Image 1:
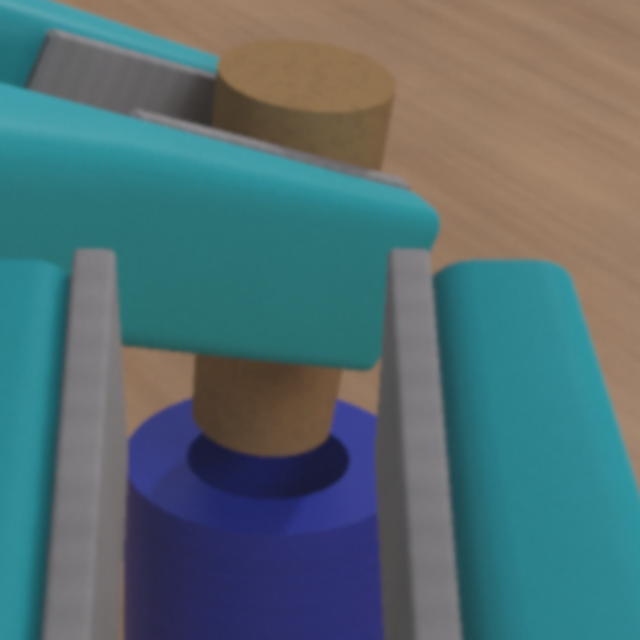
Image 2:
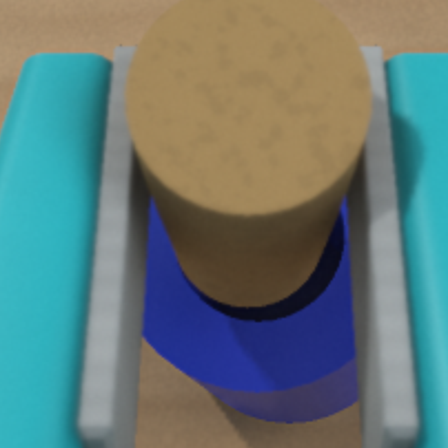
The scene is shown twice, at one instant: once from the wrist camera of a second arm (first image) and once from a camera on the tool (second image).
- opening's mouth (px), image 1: (268, 456)
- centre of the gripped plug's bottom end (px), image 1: (261, 416)
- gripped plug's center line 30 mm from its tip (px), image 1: (298, 135)
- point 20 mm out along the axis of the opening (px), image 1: (273, 269)
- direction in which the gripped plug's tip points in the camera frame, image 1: [-0.11, 0.91, 0.39]
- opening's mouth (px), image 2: (259, 233)
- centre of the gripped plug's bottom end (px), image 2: (248, 230)
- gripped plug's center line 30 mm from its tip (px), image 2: (248, 123)
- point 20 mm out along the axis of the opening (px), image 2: (236, 184)
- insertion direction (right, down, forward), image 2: [0.10, 0.40, 0.91]
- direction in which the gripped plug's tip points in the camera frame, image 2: [0.00, 0.44, 0.90]
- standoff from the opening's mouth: 4.3 mm
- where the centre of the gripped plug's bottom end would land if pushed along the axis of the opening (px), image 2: (252, 239)
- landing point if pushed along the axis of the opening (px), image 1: (260, 455)
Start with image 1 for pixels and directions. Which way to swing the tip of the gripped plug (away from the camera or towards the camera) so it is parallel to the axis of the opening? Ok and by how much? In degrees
towards, 3°
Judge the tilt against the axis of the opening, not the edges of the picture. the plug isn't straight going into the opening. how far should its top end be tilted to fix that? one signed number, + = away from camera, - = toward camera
+3°
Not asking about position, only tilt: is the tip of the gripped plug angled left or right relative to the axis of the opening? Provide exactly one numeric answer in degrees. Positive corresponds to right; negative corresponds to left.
-5
